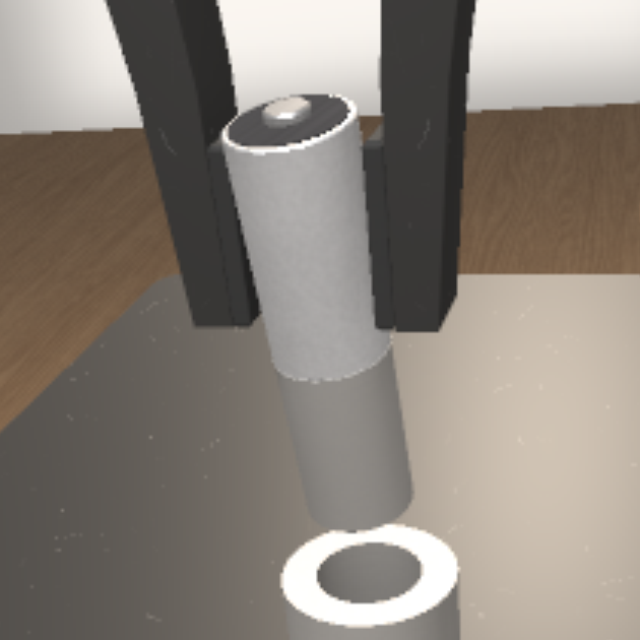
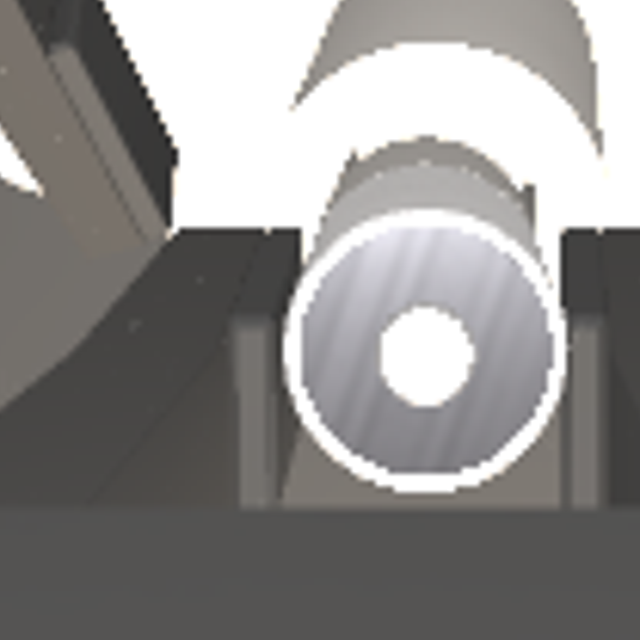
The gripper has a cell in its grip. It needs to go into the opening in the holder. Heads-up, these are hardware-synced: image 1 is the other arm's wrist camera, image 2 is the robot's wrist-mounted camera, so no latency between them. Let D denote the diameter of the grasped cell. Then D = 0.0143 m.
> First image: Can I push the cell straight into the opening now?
No. Tilt the cell's rear end 5° right and 7° to the far side, pivoting on its leading end. Shift the cell 1.2 mm to the far side. Then guide it straight in.
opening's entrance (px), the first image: [369, 571]
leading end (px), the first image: [360, 499]
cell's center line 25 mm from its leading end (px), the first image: [329, 334]
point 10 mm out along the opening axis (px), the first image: [363, 511]
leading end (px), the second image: [425, 241]
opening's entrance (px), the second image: [434, 215]
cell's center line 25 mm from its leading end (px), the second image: [425, 288]
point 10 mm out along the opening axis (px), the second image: [428, 249]
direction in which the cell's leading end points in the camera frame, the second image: [-0.04, -0.06, 1.00]
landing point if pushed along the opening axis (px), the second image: [432, 199]
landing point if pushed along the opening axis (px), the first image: [367, 576]
